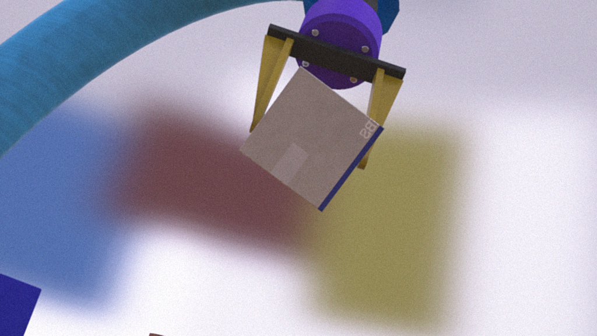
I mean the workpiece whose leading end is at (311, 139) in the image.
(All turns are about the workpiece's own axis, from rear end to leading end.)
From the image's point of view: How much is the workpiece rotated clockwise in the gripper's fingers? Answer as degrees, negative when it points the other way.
18

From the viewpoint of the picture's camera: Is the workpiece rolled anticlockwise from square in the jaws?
no

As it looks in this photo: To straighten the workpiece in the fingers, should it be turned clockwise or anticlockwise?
anticlockwise
